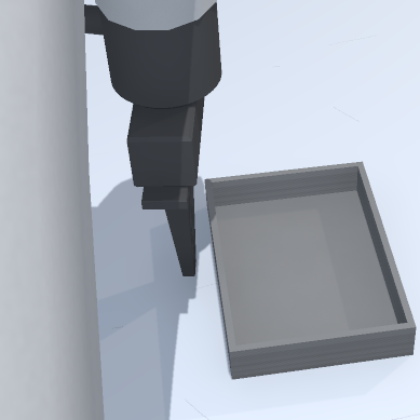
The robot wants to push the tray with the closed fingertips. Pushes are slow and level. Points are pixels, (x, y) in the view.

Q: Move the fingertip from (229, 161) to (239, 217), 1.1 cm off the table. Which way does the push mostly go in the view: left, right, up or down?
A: down

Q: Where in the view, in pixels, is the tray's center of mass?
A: (302, 267)

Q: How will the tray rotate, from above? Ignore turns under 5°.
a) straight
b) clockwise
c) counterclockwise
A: c
